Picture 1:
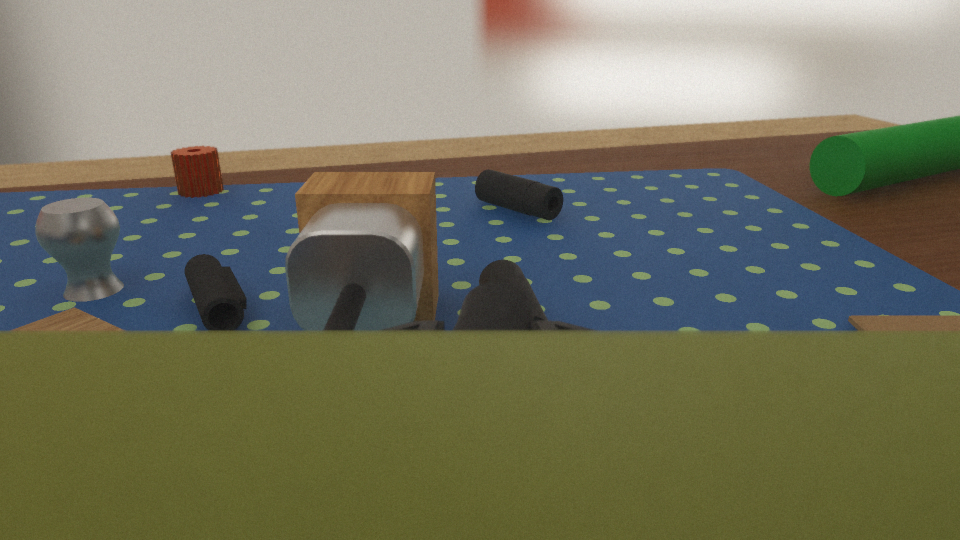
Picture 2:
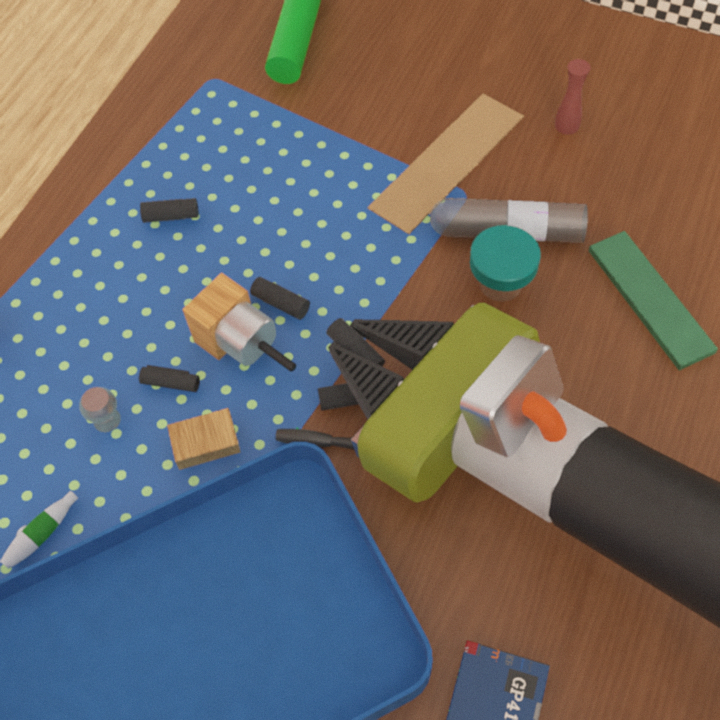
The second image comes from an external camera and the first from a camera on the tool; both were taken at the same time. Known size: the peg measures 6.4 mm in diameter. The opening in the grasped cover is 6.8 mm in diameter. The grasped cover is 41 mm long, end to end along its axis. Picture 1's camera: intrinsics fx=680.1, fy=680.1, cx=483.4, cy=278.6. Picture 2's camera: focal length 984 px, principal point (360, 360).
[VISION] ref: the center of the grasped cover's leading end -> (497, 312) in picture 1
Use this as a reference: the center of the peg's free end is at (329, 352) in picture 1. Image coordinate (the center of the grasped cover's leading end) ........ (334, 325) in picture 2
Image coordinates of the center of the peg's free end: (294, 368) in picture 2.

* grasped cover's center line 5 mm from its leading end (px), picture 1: (494, 326)
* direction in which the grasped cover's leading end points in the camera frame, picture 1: [0.13, -0.49, 0.86]
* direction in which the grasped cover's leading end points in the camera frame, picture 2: [-0.68, -0.67, 0.29]
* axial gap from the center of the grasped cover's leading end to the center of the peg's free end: 4.7 mm
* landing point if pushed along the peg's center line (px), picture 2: (328, 322)
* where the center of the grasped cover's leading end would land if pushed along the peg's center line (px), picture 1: (497, 302)

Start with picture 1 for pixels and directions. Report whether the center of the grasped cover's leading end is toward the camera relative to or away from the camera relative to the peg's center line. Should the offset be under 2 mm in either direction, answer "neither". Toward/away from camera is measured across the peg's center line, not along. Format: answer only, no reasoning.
toward

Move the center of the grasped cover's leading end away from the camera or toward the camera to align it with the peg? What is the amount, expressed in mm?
away, 19.6 mm

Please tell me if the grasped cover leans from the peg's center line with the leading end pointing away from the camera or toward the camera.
toward

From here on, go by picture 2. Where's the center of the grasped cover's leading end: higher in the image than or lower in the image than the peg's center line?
higher

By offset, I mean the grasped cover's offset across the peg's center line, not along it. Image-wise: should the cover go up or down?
Down
